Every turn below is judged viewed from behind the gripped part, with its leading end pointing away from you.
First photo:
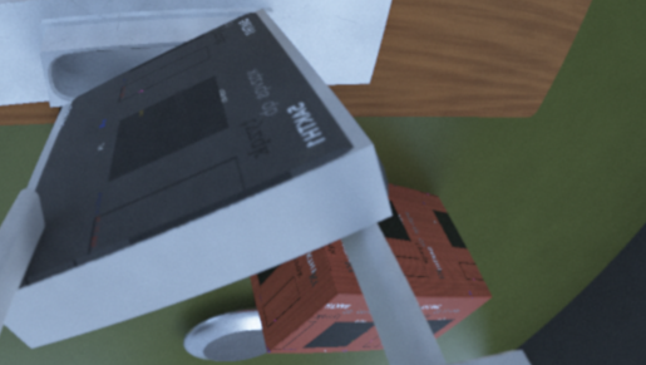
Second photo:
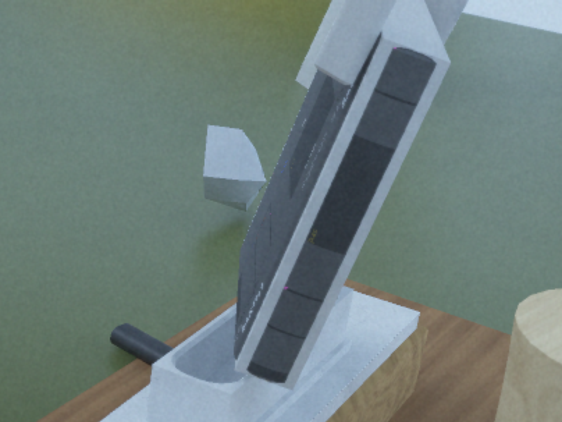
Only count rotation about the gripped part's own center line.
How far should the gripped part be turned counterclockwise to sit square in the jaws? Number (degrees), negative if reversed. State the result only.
-26

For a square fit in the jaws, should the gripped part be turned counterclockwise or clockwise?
Clockwise
